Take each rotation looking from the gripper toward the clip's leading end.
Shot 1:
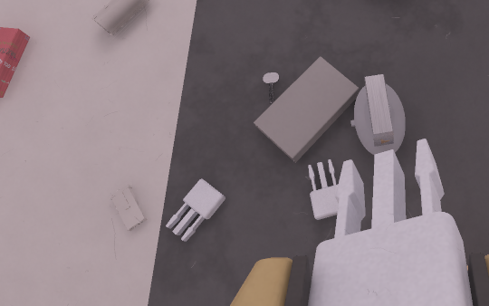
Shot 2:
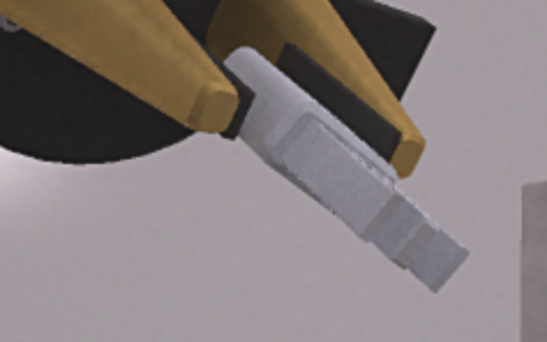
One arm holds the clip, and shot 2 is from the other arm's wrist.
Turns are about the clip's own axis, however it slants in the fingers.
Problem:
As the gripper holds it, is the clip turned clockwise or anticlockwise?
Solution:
Anticlockwise
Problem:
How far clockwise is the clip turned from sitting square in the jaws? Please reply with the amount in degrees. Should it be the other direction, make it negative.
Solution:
-19
